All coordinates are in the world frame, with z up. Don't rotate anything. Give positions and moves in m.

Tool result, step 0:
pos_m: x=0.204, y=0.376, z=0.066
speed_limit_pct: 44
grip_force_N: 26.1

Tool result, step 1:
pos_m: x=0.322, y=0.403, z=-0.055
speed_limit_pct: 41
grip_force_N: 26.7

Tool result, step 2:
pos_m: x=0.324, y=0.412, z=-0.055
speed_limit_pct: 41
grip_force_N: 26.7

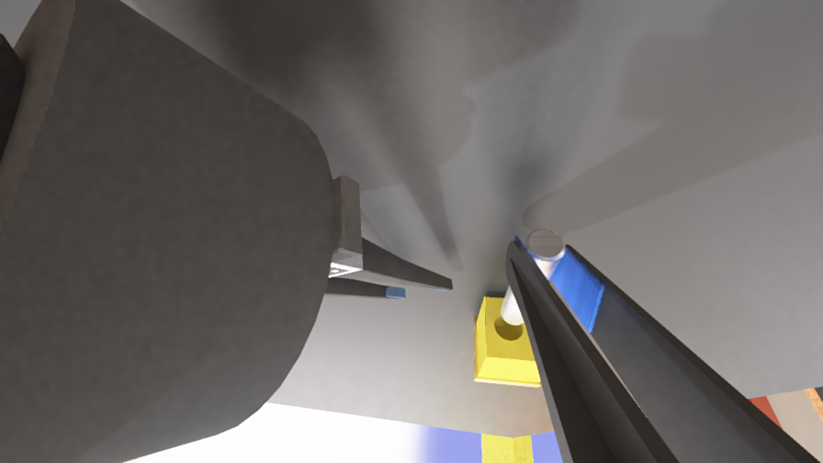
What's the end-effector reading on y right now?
0.412 m

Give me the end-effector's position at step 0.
x=0.204, y=0.376, z=0.066
